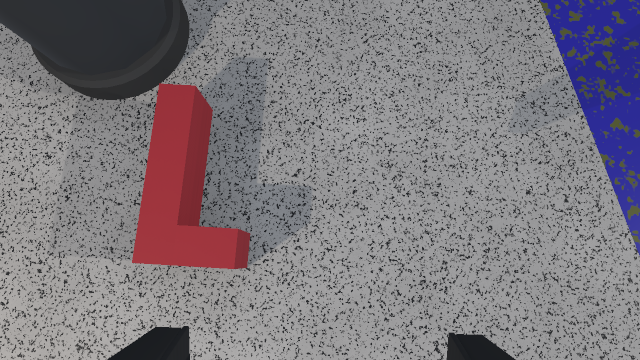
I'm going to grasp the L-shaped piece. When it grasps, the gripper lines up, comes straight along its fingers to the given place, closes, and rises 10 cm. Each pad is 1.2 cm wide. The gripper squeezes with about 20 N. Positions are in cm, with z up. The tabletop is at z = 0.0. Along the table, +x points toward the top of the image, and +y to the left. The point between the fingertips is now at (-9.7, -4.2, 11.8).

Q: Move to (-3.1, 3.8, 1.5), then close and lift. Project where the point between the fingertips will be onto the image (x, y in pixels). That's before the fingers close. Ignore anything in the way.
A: (171, 179)

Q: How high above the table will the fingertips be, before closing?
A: 1.5 cm

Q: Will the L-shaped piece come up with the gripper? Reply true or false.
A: true
